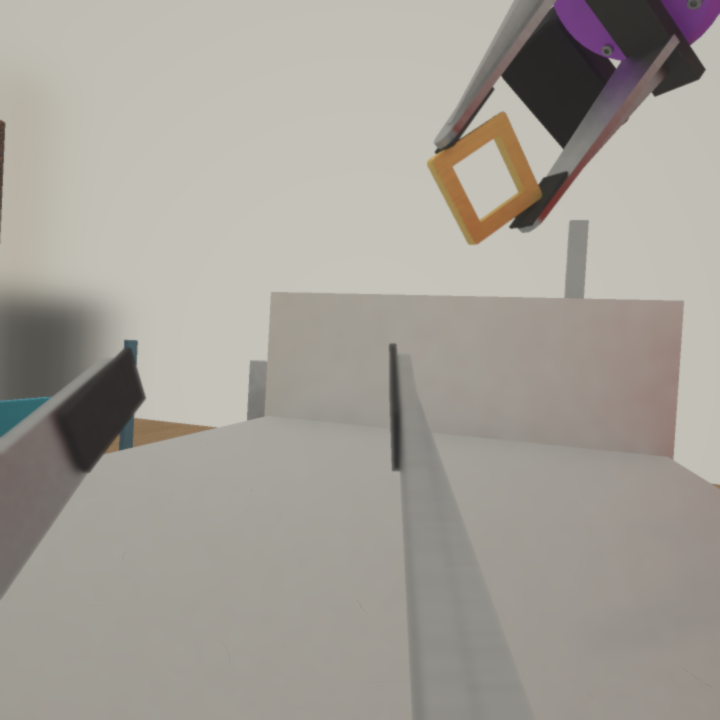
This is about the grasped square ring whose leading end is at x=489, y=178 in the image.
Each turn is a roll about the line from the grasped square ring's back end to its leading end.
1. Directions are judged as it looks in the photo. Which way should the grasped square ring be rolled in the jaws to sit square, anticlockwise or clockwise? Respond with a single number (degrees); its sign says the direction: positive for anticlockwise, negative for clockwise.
19
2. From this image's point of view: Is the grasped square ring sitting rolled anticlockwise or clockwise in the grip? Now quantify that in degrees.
Clockwise, 19°
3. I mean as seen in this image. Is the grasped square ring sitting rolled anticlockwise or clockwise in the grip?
Clockwise
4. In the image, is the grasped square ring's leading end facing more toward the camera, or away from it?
Toward
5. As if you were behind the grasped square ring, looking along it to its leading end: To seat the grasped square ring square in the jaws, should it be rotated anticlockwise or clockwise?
Clockwise
